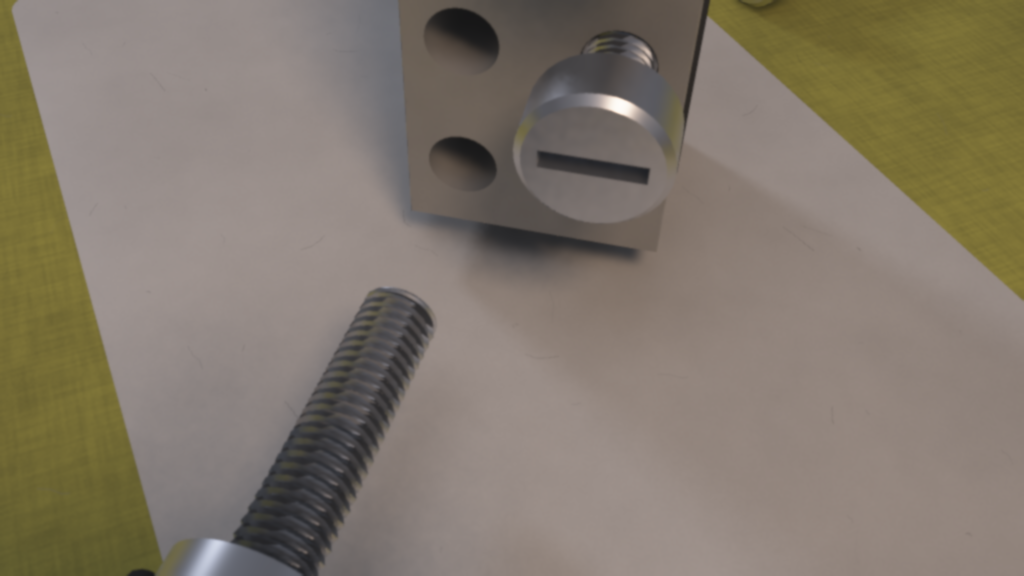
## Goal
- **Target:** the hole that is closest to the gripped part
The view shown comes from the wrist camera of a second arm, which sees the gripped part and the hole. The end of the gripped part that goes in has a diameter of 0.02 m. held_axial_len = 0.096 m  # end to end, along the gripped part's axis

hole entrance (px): (462, 164)
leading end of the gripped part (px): (401, 312)
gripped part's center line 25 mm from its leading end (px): (362, 389)
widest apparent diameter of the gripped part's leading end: 73 px
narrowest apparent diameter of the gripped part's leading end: 43 px
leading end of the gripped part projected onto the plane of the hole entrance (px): (462, 158)
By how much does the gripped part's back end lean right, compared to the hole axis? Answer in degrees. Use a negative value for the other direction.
-4.6
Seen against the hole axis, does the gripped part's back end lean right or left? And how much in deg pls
4.6 degrees left
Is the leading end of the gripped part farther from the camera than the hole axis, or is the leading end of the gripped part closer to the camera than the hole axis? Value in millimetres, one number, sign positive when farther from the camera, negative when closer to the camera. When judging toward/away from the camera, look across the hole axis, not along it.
-2.0
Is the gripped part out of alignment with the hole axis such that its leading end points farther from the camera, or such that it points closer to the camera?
closer
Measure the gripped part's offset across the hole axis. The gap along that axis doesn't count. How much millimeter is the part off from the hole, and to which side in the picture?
0.7 mm to the left
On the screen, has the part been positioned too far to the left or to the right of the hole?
It has been positioned too far to the left.
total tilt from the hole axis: 4.9 degrees
